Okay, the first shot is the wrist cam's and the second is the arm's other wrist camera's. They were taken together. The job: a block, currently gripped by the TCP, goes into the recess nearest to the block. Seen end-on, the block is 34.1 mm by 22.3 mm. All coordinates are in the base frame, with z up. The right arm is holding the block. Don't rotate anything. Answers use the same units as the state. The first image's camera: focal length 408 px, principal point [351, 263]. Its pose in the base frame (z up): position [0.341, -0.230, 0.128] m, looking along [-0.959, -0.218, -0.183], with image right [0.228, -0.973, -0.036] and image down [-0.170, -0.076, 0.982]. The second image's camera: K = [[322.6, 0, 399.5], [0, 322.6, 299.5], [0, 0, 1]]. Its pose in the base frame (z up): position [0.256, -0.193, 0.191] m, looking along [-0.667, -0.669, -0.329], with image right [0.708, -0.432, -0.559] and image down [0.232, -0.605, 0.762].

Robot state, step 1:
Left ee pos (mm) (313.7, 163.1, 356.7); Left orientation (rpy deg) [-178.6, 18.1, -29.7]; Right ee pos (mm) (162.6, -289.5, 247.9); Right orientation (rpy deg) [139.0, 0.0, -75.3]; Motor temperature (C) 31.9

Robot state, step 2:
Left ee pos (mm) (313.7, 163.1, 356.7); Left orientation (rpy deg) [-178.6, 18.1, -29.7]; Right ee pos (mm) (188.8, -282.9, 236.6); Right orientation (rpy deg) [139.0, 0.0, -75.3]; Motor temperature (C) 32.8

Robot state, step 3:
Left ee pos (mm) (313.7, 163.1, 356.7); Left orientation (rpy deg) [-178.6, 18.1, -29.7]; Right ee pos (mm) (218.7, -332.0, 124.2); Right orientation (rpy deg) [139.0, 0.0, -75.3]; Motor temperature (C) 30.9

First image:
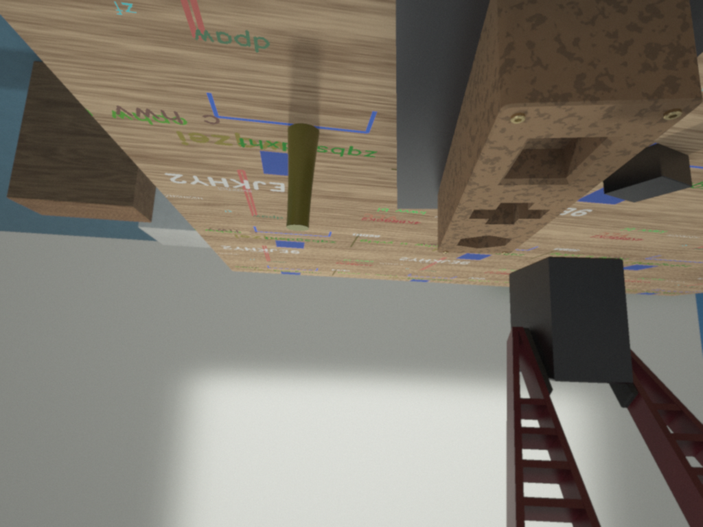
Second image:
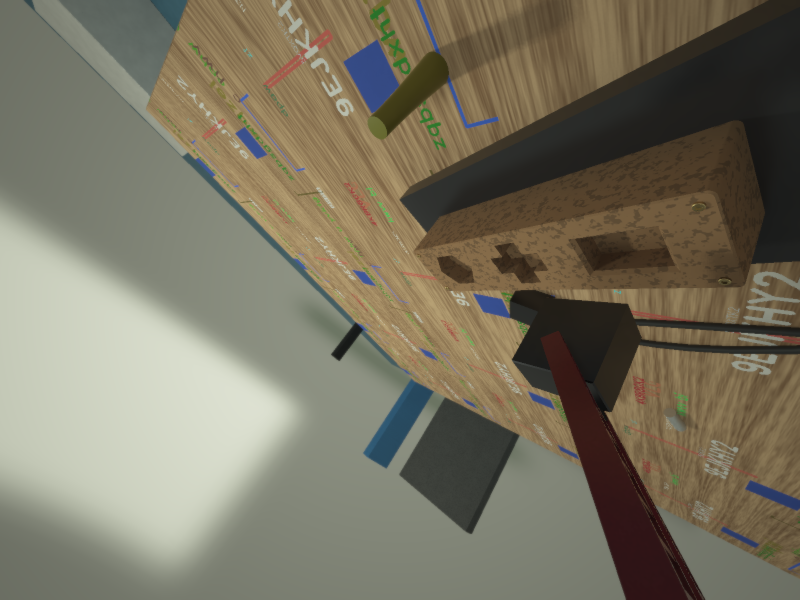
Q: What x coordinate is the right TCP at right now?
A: 218.7 mm
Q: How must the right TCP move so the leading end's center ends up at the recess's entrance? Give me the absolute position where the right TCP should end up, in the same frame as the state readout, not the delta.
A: (219.1, -330.7, 87.0)
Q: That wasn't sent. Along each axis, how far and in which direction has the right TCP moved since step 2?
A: (29.9, -49.1, -112.4)
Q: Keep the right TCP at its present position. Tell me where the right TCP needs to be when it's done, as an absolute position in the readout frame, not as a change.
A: (218.7, -332.0, 124.2)
